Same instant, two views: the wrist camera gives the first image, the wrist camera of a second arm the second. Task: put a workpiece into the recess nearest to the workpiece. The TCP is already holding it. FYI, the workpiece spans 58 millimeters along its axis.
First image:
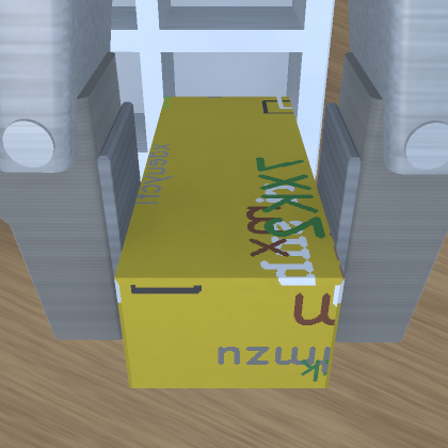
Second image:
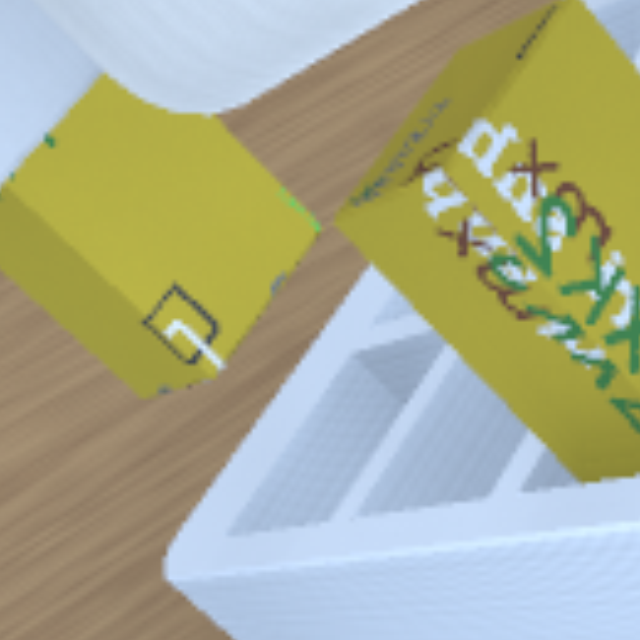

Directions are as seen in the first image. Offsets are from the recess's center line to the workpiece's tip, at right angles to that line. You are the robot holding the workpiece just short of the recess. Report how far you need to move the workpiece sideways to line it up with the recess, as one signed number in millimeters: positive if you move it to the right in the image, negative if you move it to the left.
+1 mm
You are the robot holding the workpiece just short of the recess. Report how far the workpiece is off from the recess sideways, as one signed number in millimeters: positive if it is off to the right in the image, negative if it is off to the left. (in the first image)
-1 mm
